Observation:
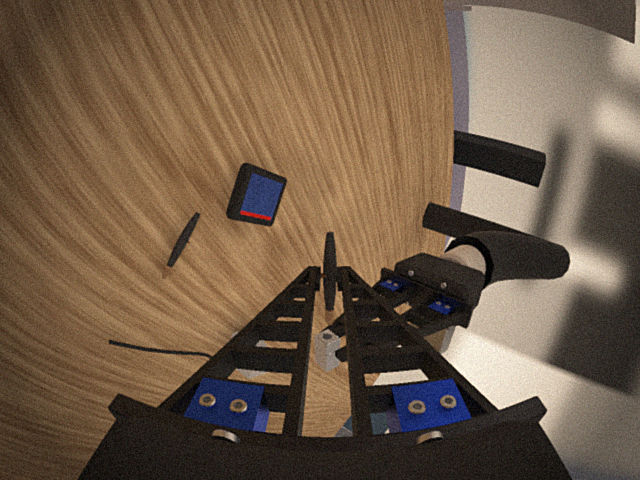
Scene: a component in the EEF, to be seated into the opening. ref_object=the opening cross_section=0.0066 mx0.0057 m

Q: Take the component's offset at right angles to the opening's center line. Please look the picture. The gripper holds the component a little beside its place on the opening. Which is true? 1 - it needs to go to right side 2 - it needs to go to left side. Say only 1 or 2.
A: 2
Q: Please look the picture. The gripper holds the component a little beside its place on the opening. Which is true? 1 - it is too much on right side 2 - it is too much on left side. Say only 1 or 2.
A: 1
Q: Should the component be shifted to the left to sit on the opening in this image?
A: Yes
